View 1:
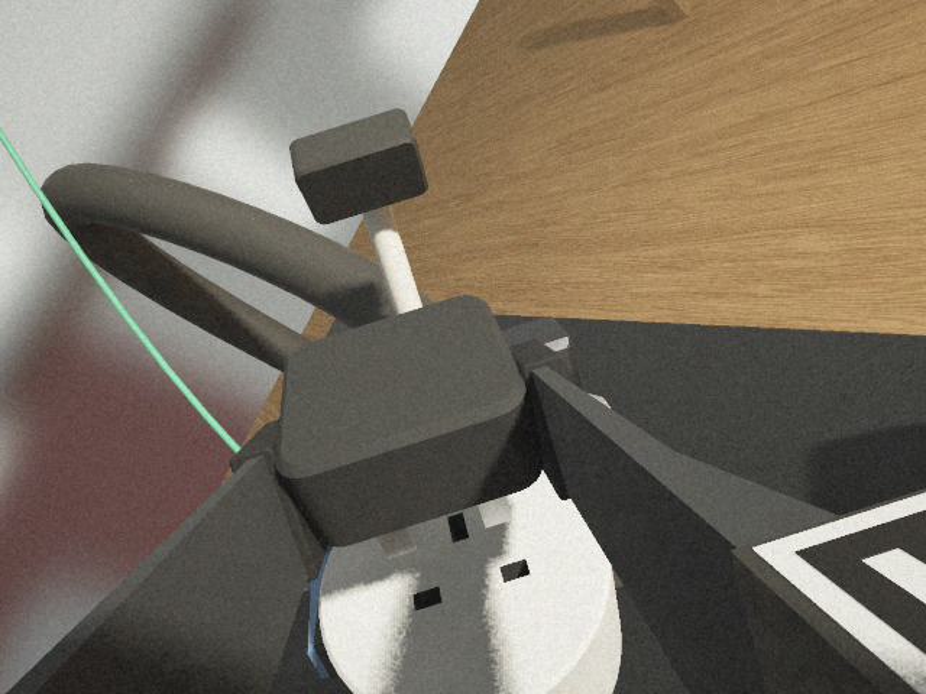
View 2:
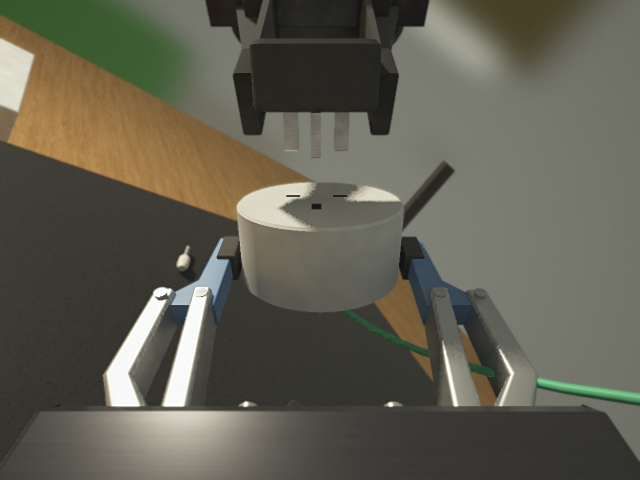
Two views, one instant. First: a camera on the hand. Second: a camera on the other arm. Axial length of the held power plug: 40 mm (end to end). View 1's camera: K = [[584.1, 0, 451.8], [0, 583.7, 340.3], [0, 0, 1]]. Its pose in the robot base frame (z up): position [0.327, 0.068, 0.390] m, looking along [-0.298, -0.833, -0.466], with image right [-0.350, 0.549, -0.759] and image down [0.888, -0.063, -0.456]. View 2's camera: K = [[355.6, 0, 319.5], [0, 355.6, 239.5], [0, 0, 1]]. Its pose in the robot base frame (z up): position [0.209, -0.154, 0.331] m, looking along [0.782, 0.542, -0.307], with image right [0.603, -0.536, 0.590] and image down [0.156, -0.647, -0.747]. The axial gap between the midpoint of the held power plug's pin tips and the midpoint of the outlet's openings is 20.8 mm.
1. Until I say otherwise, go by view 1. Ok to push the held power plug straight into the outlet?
Yes. It's lined up and straight, so push it straight in.
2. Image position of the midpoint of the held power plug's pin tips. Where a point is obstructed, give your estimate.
(442, 499)
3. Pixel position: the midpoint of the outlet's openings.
(463, 551)
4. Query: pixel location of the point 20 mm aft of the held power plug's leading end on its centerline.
(419, 440)
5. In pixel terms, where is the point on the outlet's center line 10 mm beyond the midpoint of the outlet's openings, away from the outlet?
(453, 527)
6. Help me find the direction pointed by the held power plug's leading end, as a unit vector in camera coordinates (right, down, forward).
[0.24, 0.78, 0.57]
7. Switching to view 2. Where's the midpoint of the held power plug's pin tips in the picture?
(316, 153)
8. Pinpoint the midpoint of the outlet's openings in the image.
(316, 201)
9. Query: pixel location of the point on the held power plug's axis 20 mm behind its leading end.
(316, 103)
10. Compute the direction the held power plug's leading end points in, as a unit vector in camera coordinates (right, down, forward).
[0.00, 0.93, 0.38]
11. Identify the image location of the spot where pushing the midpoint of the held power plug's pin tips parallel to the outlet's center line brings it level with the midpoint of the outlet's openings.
(316, 201)
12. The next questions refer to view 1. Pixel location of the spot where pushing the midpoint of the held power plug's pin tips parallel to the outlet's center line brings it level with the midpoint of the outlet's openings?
(463, 551)
